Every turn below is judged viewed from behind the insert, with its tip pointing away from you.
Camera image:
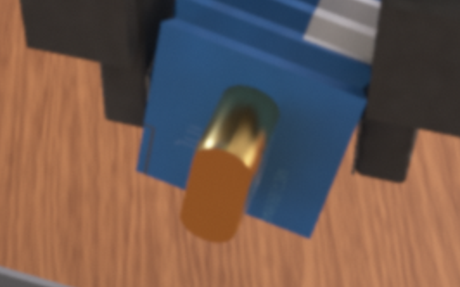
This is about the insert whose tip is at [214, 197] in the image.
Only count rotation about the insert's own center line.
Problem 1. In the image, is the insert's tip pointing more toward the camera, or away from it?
toward
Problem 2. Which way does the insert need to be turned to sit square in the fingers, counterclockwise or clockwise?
clockwise
